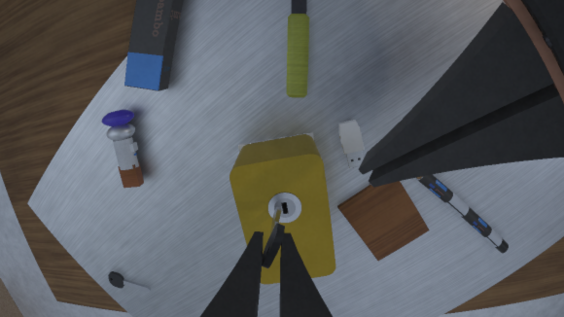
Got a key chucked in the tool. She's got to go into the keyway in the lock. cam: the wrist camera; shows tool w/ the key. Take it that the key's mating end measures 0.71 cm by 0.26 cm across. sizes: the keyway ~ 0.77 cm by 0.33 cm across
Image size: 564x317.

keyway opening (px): [284, 208]
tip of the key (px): [277, 208]
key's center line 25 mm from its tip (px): [275, 227]
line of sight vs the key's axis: 24°
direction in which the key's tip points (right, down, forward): [0.08, -0.39, 0.92]
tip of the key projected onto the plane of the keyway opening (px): [277, 207]
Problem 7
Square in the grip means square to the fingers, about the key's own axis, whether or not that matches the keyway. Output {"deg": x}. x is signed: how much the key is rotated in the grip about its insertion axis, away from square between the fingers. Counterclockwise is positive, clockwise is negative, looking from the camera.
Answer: {"deg": -20}
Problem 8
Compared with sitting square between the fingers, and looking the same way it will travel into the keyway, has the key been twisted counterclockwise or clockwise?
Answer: clockwise
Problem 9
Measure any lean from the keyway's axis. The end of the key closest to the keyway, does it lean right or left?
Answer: It leans right.
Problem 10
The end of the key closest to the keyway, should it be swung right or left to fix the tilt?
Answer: It should be swung left.
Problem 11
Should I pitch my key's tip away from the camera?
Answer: No.
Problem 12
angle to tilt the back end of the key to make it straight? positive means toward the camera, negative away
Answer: -2°
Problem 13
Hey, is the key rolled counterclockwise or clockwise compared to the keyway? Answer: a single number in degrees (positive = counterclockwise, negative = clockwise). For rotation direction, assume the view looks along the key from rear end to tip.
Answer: -33
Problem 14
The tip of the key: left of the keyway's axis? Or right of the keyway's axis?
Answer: left
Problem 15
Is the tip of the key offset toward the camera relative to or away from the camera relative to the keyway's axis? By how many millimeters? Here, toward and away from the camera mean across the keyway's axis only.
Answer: 0 mm
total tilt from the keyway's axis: 3°
